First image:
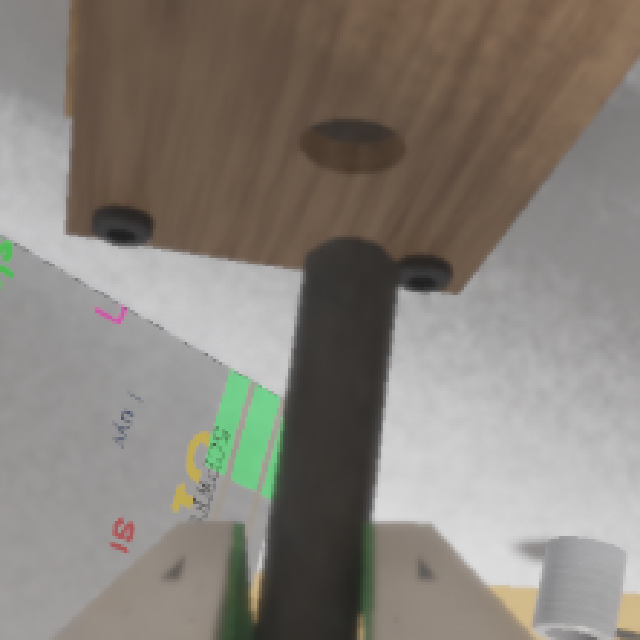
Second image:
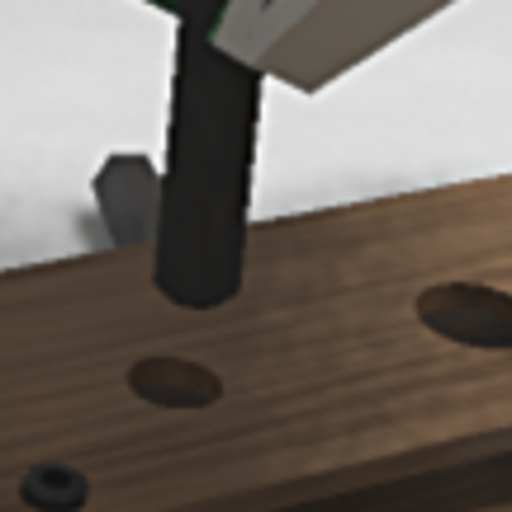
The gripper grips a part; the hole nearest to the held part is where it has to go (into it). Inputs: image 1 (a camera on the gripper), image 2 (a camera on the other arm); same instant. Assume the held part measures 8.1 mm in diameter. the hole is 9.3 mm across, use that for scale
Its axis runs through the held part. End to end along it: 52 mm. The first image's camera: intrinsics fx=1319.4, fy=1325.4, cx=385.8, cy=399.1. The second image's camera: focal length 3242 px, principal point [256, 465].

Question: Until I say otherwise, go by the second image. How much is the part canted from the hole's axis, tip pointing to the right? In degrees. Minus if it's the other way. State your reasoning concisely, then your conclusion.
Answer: Tip at [195, 295]
20 mm back along its center line: [215, 99]
If it were straight, that would be at [227, 102]
The difference has a component of 12.4 px to the left
At about 11.32 px/mm, that's 12.4 / 11.32 = 1.1 mm
Its rear end leans asin(1.1 / 20) = 3° that way, so its tip points to the right
Final answer: 3
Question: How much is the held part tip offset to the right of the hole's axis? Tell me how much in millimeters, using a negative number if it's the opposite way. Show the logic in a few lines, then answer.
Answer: Tip at [195, 295], hole at [174, 382]
Gap along the axis ≈ 10.0 mm
Pushed straight in, it lands at [180, 385]
Its miss has a component of 6.2 px to the right
Scale that way ≈ 10.72 px/mm
Offset = 6.2 / 10.72 = 0.6 mm
Final answer: 0.6
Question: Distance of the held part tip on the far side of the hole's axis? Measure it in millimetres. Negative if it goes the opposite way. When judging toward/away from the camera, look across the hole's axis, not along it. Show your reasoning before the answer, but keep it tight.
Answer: The second image: tip at [195, 295], hole at [174, 382]
The first image: tip at [353, 251], hole at [352, 147]
Let g be the gap along the axis, d the offset away from the second image's camera, and s the offset to the right in the second image
s ≈ 0.6 mm
In the second image it looks 8.3 mm out along the axis: 0.85 g + 0.52 d = 8.3
In the first image it looks 8.5 mm out along the axis: 0.86 g - 0.38 d - 0.33 s = 8.5
Solving: g = 10.0 mm, d = -0.3 mm
Final answer: -0.3
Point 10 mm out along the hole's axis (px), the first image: [345, 252]
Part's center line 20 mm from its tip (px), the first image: [325, 482]
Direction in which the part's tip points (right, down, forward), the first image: [0.10, -0.94, 0.32]
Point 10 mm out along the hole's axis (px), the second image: [189, 291]
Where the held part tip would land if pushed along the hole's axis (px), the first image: [360, 147]
